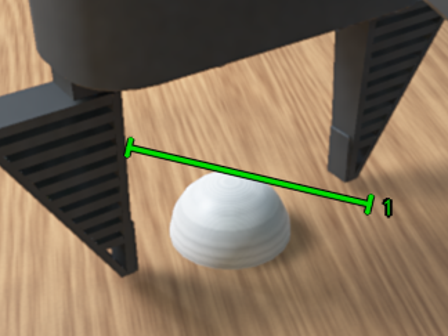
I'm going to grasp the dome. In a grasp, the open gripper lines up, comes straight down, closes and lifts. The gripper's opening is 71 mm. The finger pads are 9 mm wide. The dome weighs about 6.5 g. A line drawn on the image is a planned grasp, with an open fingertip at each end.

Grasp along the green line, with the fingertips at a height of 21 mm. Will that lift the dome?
No.
